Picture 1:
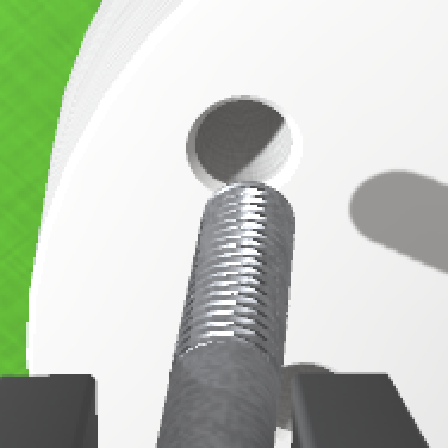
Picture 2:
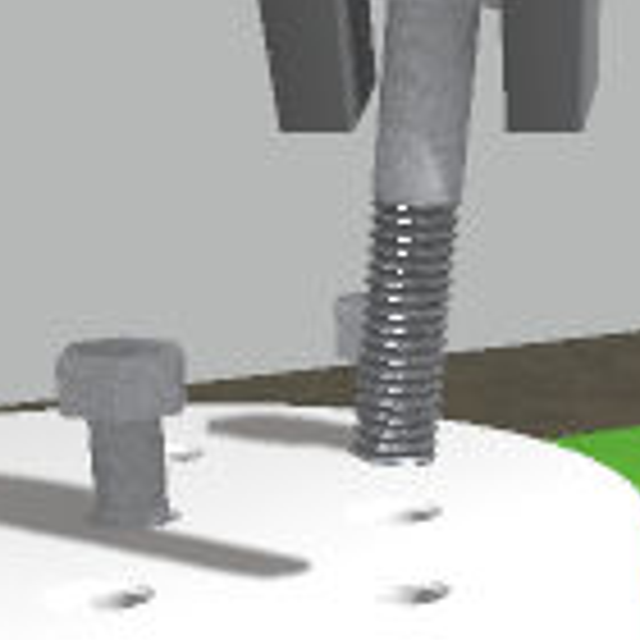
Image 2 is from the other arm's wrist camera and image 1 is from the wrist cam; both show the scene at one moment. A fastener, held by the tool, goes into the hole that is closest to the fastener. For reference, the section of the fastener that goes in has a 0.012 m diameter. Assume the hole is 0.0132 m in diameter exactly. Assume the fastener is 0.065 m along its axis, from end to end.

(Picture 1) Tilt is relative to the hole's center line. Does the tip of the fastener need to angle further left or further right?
Further left
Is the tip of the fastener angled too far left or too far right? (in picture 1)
Too far right
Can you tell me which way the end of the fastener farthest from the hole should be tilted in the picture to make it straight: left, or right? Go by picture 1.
Right
